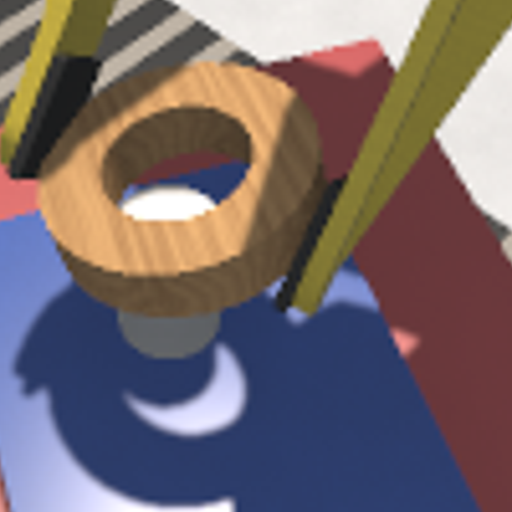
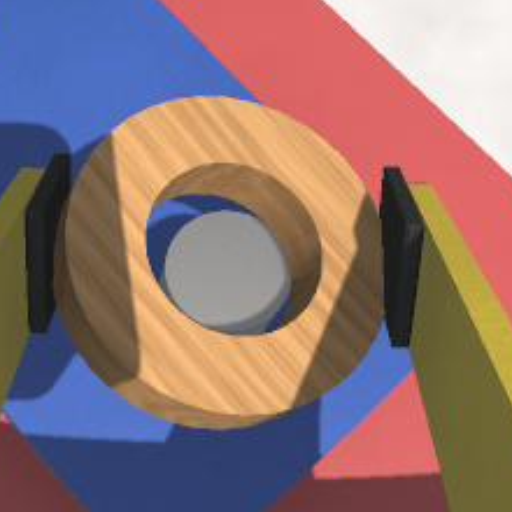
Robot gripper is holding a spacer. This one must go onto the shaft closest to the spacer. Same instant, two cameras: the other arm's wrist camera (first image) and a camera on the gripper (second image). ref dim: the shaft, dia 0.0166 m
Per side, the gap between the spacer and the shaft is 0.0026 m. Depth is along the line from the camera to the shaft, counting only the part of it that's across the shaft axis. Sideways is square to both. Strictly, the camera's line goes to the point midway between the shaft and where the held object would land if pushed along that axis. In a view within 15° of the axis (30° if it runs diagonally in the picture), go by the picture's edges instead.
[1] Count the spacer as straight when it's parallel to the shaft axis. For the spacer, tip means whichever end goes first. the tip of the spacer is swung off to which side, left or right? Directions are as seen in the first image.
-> right

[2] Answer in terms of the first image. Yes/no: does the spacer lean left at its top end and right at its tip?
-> yes

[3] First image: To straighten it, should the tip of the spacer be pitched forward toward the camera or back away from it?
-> The tip should be pitched back away from the camera.

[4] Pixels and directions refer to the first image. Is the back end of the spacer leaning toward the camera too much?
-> No

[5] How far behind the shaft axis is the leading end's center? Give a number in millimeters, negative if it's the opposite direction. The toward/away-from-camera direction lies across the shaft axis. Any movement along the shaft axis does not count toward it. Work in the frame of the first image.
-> 0
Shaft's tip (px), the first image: x=165, y=227
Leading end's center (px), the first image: x=190, y=206
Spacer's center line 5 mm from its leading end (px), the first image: x=183, y=183
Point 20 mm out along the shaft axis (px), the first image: x=162, y=136
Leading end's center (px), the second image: x=209, y=273
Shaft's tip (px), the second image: x=229, y=269
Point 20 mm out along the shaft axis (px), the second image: x=254, y=215
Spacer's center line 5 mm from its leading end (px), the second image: x=223, y=260
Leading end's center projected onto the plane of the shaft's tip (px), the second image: x=205, y=283
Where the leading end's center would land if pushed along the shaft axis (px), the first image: x=190, y=224

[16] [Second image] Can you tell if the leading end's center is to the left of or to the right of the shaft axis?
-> Left

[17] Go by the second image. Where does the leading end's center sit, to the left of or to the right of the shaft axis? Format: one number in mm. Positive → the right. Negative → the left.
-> -2
